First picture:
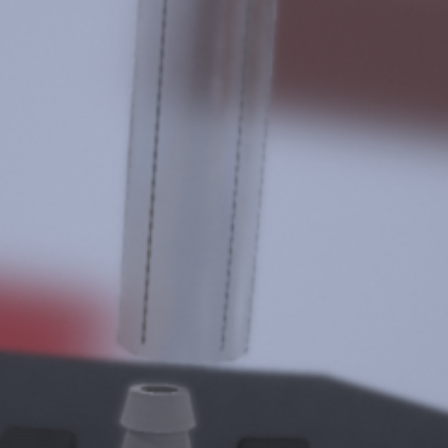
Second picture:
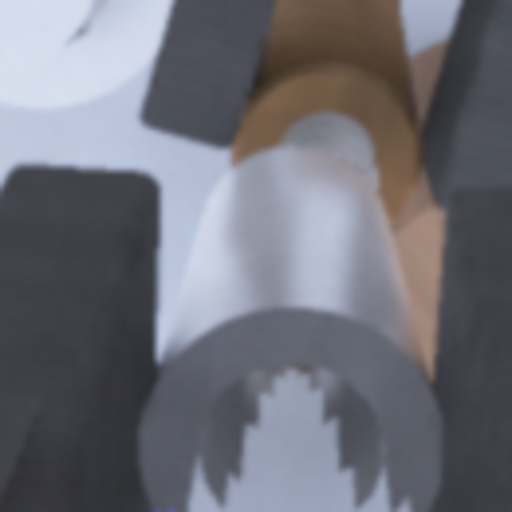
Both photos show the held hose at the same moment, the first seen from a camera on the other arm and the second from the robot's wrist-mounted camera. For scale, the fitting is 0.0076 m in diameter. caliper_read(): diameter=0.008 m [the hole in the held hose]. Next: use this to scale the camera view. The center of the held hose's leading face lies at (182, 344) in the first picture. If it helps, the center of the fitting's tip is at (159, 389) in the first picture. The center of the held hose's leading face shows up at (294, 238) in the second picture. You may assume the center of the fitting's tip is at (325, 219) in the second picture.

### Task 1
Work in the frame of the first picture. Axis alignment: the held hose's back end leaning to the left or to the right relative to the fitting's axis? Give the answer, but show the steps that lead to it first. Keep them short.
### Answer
Leading end at (182, 344)
30 mm back along its center line: (204, 37)
If it were straight, that would be at (193, 42)
The difference has a component of 9.5 px to the right
At about 10.31 px/mm, that's 9.5 / 10.31 = 0.9 mm
Its back end leans asin(0.9 / 30) = 2° that way, so its leading end points to the left
Answer: right

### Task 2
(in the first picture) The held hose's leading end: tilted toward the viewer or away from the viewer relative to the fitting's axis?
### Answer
away
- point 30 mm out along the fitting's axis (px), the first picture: (170, 85)
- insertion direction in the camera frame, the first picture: [-0.04, 1.00, -0.03]
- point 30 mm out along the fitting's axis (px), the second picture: (323, 390)
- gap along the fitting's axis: 4.5 mm
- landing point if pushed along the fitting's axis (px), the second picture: (295, 217)
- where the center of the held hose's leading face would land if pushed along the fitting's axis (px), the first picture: (180, 389)

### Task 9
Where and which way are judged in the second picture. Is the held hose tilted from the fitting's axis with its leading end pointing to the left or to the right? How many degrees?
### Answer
1° left
